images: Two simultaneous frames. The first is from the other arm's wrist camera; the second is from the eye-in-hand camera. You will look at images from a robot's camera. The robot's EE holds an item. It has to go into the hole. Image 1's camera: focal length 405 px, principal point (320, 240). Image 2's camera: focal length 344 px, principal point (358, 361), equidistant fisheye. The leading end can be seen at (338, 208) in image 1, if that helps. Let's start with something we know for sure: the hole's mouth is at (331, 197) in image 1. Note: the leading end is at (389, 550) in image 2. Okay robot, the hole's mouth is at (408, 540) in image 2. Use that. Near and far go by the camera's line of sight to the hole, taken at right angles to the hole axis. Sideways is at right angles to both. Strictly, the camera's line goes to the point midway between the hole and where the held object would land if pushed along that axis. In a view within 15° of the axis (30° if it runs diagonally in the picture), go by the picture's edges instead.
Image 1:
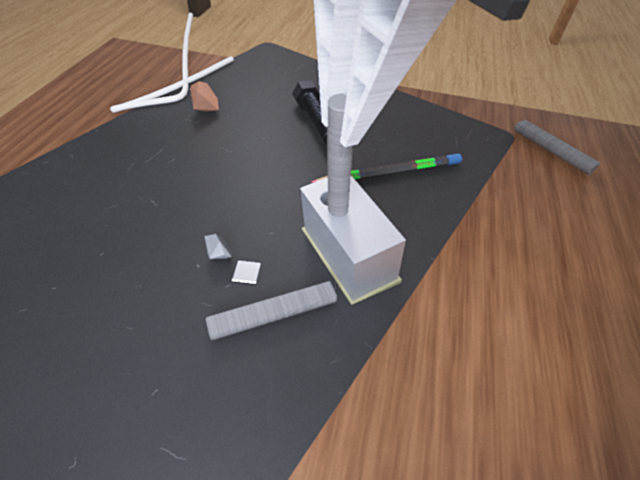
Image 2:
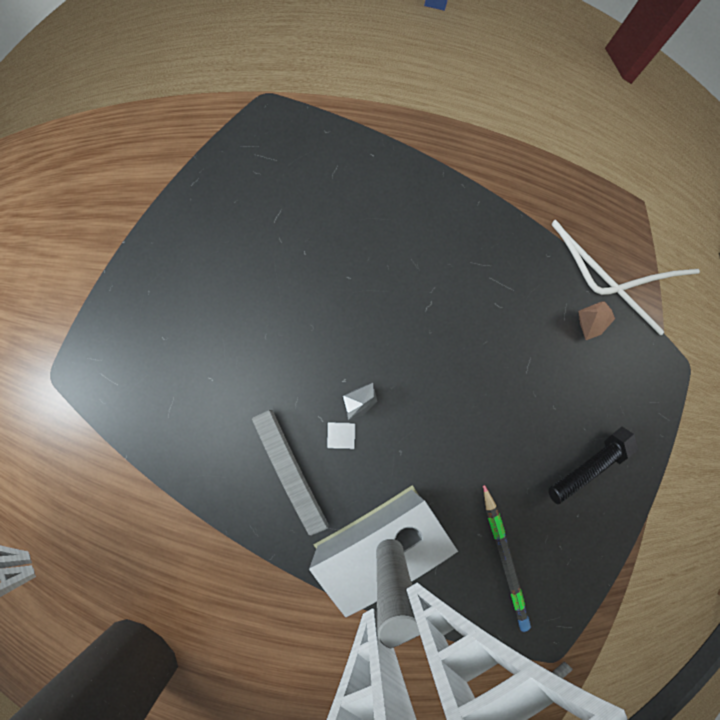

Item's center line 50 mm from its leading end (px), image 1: (340, 153)
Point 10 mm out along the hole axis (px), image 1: (331, 187)
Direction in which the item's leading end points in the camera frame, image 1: [0.02, 0.57, 0.82]
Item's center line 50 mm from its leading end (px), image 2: (394, 589)
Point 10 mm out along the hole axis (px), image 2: (411, 545)
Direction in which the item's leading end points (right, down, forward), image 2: [0.04, 0.19, 0.98]
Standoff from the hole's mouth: 0.5 mm
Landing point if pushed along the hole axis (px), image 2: (389, 550)
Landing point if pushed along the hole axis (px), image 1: (338, 209)

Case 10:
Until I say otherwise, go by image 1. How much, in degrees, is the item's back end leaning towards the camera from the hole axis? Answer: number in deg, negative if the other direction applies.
3

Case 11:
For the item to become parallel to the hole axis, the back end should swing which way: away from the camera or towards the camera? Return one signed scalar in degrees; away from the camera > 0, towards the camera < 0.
3

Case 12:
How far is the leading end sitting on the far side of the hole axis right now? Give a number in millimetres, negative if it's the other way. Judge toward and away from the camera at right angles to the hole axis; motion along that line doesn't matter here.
-10.9

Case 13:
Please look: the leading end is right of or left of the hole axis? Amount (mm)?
Right, 4.8 mm

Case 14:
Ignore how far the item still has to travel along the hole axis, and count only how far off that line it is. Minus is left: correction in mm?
-4.8 mm

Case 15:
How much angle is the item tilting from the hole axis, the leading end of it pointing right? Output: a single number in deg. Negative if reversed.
-1

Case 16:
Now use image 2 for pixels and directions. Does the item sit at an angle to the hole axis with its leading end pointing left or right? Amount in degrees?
Right, 3°

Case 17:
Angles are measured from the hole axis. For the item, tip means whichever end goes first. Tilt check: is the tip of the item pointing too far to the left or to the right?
right
